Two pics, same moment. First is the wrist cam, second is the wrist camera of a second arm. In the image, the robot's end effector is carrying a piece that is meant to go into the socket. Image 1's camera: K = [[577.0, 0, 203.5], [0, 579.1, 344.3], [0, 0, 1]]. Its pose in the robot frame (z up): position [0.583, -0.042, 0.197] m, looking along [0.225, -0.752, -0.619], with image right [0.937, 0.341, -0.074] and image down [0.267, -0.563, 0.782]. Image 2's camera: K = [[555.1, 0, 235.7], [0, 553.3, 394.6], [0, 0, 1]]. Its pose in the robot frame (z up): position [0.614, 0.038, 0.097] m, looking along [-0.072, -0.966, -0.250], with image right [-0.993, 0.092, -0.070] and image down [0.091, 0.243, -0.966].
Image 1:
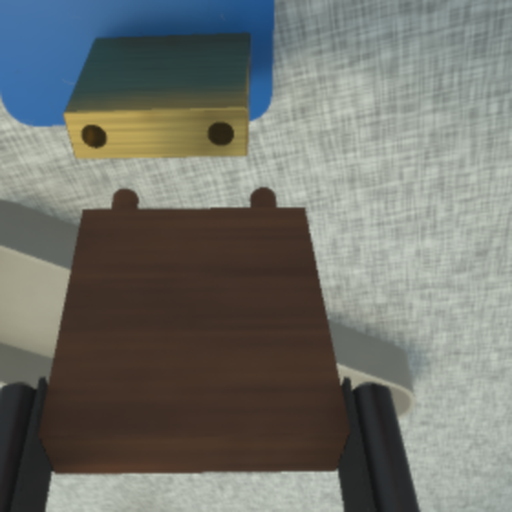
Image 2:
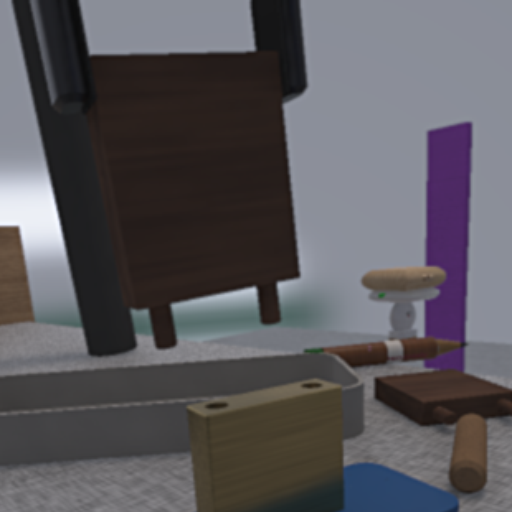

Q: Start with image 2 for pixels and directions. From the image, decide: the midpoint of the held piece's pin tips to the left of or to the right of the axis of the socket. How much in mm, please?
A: left, 13 mm
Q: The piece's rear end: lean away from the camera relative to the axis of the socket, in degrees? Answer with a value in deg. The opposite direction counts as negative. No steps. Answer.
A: -3
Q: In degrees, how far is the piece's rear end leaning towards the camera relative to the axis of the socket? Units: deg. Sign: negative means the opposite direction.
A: +3
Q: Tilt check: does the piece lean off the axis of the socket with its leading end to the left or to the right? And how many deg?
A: right, 4°
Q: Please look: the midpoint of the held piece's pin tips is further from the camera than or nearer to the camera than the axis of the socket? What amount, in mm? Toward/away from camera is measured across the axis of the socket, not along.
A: nearer, 1 mm
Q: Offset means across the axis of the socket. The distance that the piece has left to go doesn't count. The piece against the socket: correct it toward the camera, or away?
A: away
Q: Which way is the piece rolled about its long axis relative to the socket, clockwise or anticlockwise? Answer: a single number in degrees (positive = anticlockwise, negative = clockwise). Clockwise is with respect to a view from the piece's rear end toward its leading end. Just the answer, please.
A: -4
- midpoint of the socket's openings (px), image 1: (156, 135)
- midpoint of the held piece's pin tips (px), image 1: (194, 197)
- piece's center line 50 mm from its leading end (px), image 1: (194, 341)
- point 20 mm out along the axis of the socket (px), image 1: (147, 178)
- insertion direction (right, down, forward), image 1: [0.07, -0.78, 0.62]
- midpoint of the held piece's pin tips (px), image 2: (221, 334)
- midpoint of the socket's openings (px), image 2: (266, 395)
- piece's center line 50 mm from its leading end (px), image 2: (195, 165)
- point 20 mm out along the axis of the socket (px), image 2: (262, 334)
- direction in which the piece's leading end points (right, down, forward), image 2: [0.14, 0.94, 0.31]
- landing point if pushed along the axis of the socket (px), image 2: (226, 398)
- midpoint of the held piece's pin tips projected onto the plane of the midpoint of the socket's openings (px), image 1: (200, 151)
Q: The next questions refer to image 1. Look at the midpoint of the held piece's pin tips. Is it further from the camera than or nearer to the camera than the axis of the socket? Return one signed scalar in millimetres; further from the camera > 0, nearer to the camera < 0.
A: +2
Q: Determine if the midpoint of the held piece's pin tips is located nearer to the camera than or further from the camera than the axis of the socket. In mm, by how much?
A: further, 2 mm
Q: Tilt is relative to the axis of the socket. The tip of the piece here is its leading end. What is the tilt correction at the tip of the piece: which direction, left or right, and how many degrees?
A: Right, 5°
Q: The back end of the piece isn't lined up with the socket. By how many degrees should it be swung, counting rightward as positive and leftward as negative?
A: -5°
